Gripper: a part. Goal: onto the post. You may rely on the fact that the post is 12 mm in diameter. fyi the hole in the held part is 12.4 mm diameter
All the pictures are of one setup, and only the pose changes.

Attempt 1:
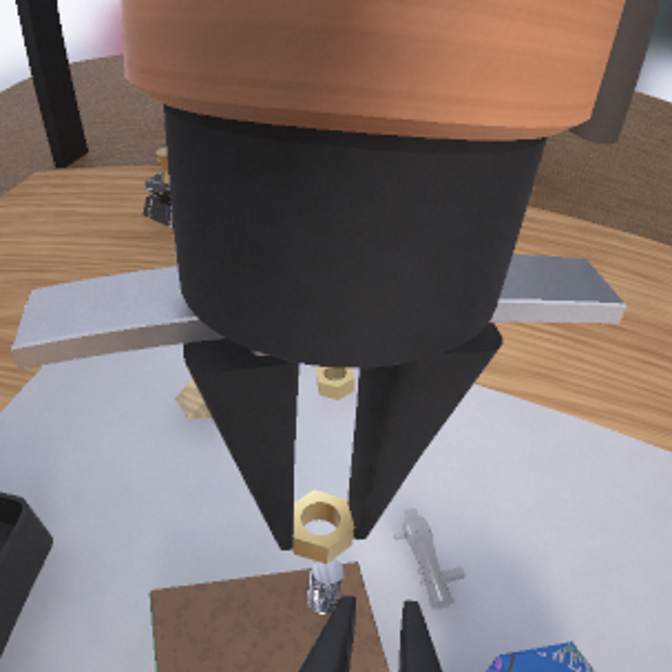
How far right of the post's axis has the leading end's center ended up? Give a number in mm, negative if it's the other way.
-5
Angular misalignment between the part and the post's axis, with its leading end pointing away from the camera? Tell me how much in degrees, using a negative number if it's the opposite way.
1

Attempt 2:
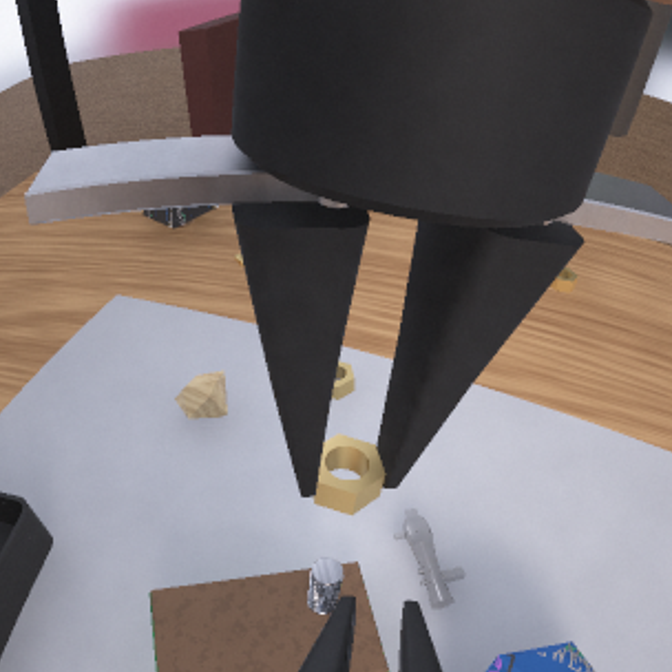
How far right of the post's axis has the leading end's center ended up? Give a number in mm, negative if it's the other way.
0
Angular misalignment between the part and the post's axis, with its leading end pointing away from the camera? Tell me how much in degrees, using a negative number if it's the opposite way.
0

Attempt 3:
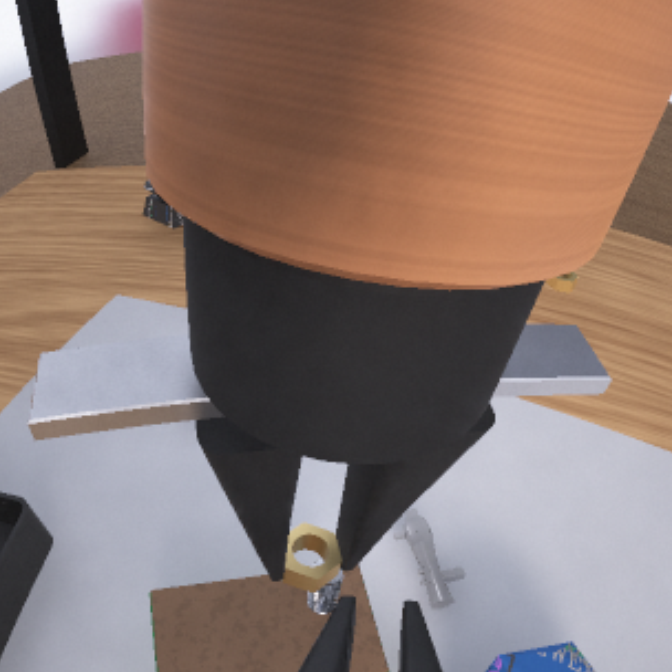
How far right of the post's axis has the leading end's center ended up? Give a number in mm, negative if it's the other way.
-8
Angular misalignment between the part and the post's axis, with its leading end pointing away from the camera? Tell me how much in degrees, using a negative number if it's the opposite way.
0

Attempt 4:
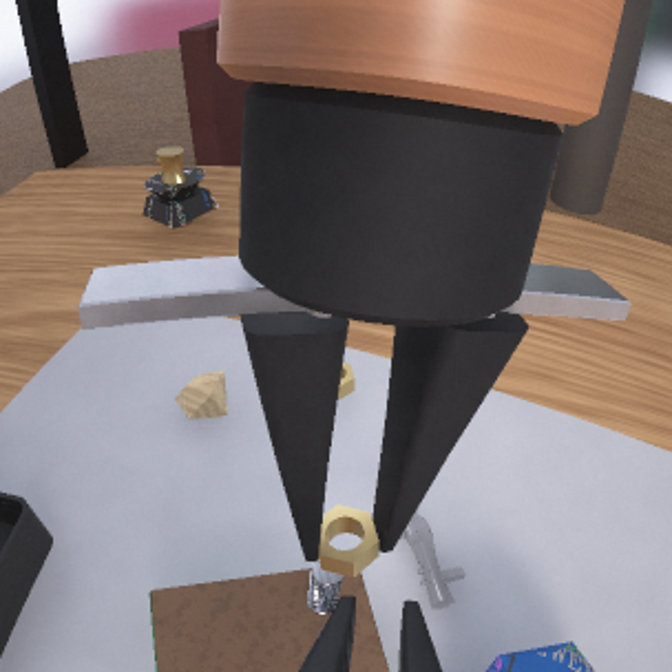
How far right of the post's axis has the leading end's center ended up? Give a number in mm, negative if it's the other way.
5
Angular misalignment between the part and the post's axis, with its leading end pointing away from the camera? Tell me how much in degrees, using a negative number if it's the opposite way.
4

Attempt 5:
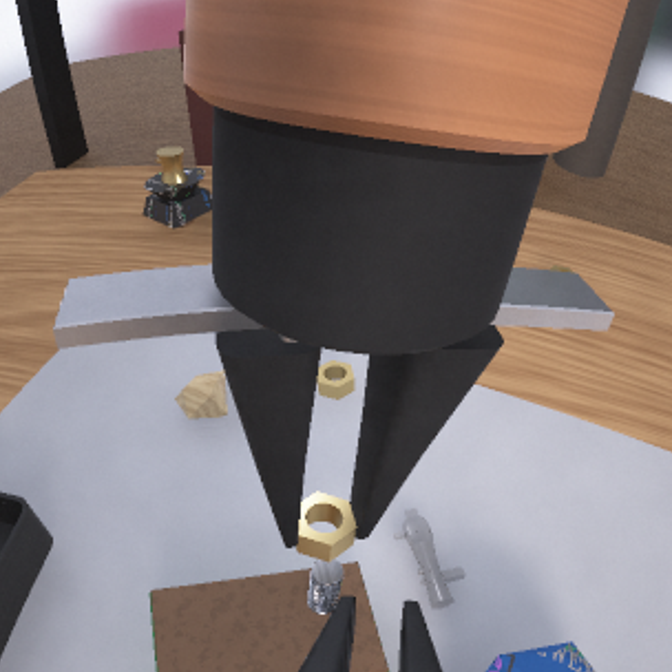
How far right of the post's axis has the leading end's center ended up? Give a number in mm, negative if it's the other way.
-4
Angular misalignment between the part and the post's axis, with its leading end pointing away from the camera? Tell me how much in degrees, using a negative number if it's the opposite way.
-2

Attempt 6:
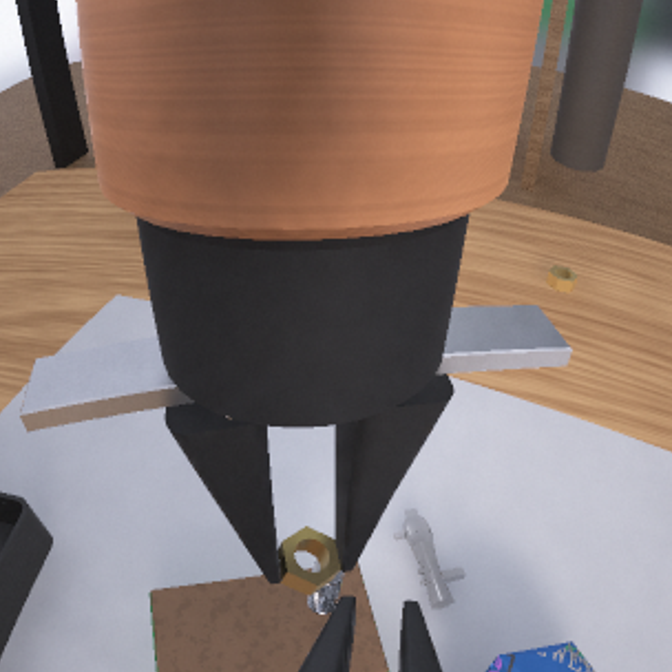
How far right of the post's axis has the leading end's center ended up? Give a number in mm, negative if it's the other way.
-9
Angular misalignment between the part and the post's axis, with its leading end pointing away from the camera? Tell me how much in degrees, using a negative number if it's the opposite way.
4
